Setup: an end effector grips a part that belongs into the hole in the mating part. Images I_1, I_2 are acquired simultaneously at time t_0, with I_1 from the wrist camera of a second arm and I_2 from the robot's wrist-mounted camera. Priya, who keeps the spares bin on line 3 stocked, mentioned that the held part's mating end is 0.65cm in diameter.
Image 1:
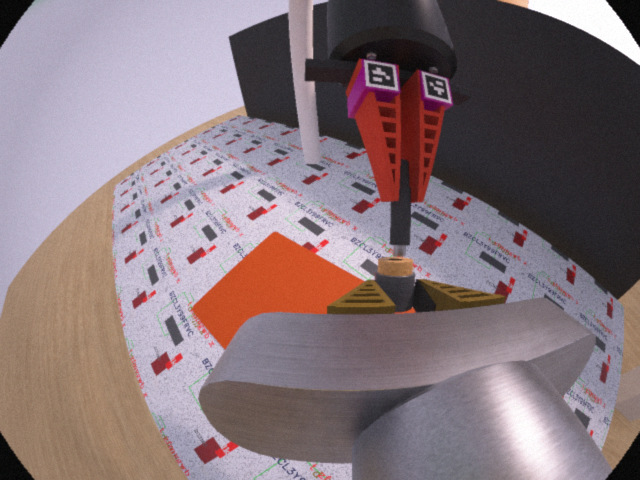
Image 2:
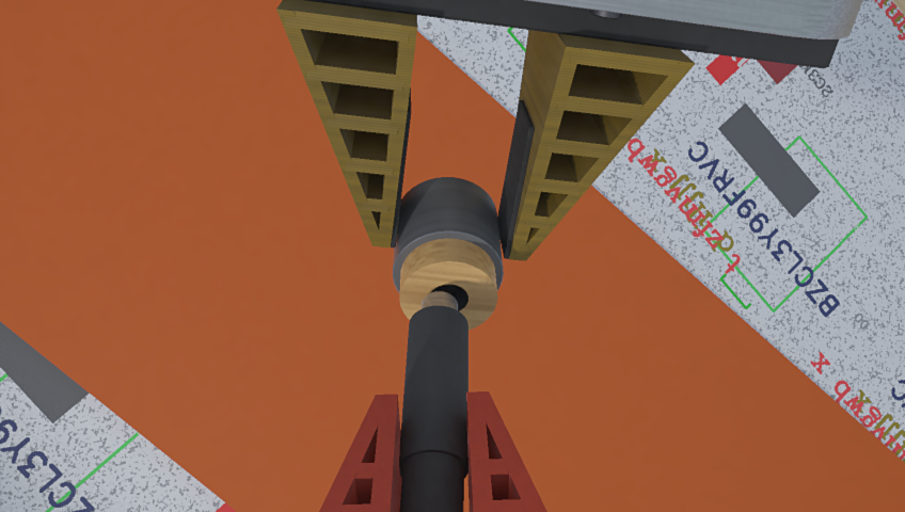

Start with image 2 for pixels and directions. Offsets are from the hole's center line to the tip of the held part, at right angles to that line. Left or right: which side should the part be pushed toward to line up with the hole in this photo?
right
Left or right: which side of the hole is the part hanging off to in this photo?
left
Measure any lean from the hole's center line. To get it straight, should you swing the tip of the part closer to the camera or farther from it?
farther
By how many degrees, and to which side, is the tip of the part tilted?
2° to the right
